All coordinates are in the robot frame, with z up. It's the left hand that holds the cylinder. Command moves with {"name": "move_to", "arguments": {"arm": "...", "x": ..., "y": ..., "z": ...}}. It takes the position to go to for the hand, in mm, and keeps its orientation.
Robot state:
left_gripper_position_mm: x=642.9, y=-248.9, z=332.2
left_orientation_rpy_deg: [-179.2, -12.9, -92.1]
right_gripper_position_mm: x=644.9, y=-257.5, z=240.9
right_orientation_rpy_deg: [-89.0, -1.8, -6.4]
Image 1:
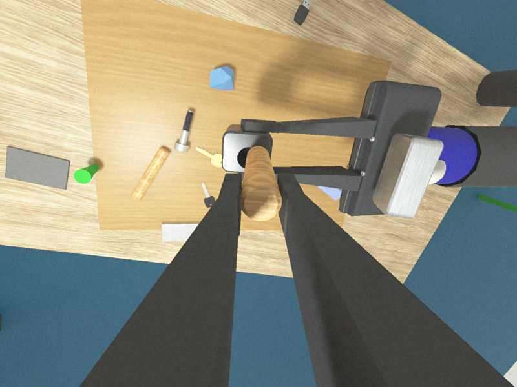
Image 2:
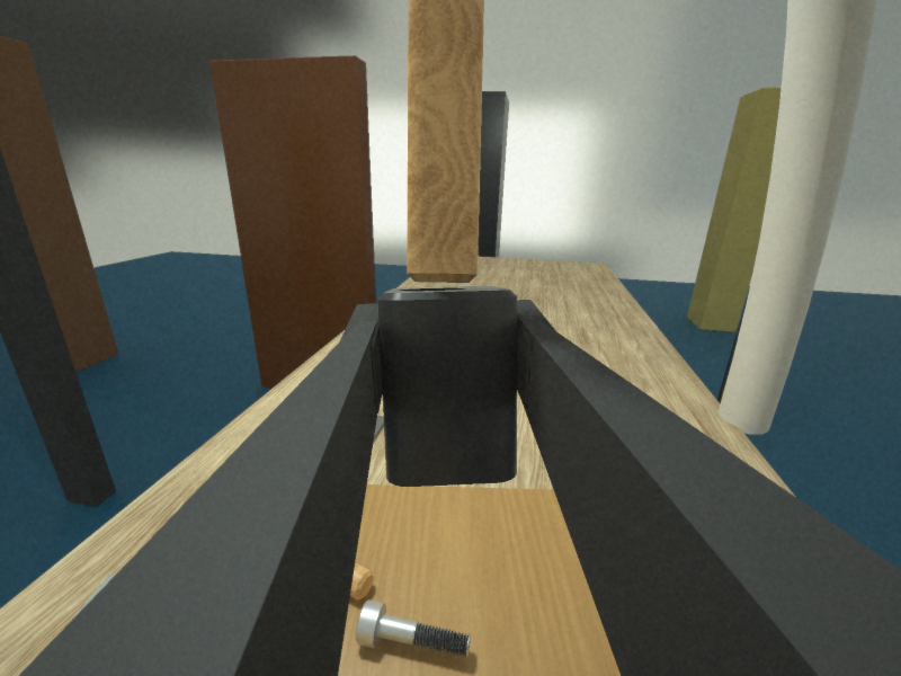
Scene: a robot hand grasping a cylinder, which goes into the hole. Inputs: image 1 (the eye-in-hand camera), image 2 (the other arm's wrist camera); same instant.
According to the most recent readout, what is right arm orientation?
[-89.0, -1.8, -6.4]
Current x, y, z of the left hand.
x=642.9, y=-248.9, z=332.2
